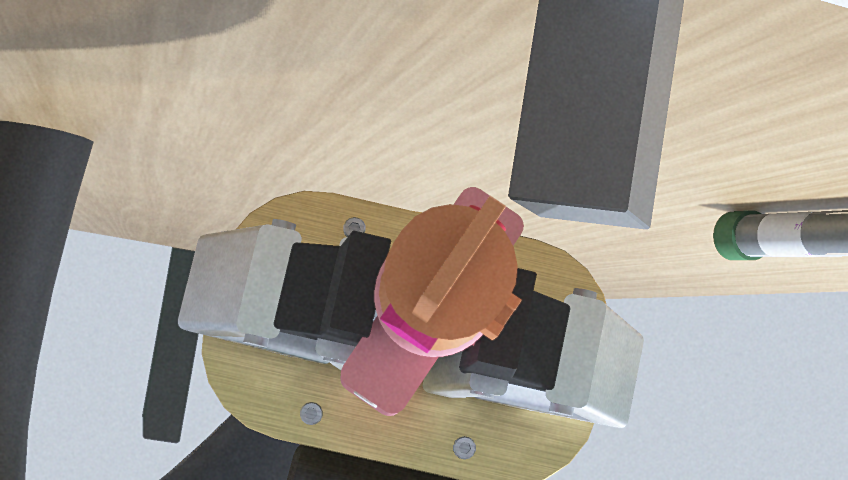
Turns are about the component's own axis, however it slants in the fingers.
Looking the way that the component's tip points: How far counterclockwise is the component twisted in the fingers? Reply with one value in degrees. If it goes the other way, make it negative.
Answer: 22
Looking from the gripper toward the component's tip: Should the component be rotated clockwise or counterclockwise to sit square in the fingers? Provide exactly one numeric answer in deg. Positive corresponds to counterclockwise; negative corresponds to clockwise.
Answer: -22
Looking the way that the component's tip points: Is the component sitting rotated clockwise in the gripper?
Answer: No
